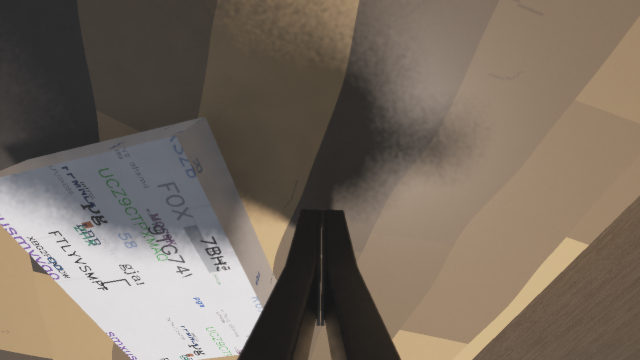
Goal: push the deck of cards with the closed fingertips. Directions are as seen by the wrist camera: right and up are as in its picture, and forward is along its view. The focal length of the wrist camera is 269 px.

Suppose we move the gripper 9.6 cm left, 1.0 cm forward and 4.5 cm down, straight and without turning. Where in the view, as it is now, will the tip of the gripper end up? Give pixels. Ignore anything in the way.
(70, 348)

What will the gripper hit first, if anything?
The deck of cards
